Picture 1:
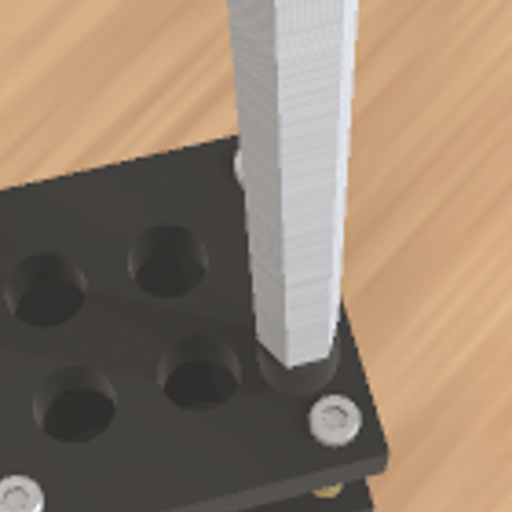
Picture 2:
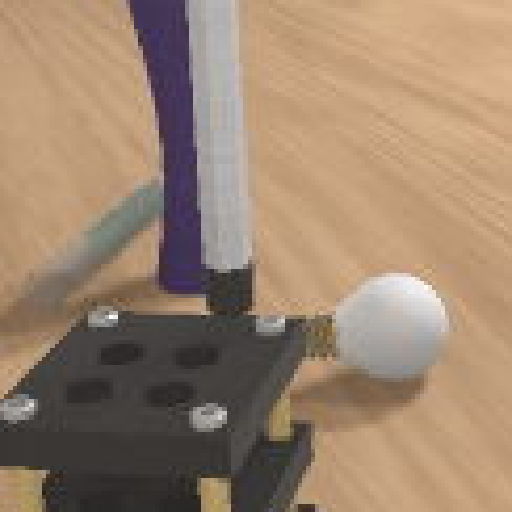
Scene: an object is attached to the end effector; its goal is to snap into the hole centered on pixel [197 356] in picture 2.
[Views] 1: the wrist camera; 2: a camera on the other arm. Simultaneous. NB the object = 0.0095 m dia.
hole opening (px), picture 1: (199, 373)
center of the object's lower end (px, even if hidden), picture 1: (298, 360)
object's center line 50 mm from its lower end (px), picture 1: (295, 163)
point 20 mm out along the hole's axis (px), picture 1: (192, 304)
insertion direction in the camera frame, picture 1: [-0.03, 0.26, 0.96]
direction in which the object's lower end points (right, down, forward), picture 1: [0.00, 0.22, 0.98]
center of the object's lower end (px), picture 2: (230, 309)
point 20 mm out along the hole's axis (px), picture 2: (189, 259)
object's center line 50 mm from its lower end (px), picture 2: (216, 68)
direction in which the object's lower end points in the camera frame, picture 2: [0.02, 0.96, 0.27]
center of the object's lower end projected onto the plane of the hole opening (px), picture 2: (232, 332)
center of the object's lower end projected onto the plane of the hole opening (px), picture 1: (297, 375)

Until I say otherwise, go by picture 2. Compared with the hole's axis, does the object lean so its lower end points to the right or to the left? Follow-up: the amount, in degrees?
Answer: left, 1°

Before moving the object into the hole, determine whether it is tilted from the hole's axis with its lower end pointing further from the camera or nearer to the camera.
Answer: further

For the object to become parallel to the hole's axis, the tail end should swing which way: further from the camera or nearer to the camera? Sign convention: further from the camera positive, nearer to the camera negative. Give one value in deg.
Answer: +3

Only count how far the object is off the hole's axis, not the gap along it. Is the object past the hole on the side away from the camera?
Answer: Yes

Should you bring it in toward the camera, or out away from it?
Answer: In toward the camera
